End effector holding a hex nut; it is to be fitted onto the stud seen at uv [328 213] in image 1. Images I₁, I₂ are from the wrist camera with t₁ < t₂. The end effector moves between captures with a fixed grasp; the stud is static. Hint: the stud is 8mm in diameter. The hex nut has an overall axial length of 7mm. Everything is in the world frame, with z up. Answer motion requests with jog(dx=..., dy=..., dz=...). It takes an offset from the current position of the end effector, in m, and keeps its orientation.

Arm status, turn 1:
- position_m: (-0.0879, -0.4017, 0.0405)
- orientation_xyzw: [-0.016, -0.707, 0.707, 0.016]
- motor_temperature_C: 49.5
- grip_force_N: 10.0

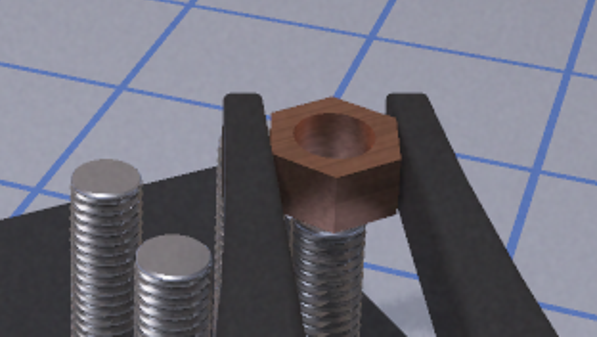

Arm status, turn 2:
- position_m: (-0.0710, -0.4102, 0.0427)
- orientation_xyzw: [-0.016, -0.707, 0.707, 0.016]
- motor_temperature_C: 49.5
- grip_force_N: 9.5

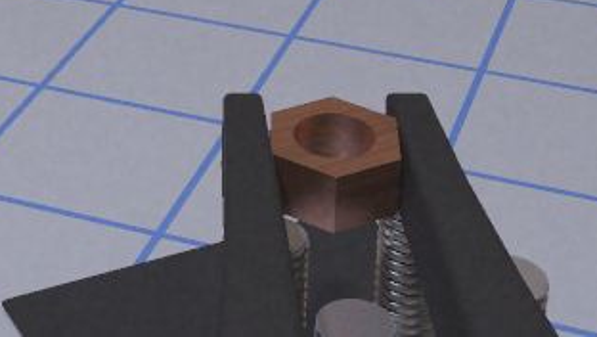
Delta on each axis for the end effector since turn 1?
(0.0169, -0.0085, 0.0022)

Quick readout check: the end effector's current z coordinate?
0.0427

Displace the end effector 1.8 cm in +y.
jog(dx=0.0000, dy=0.0180, dz=0.0000)
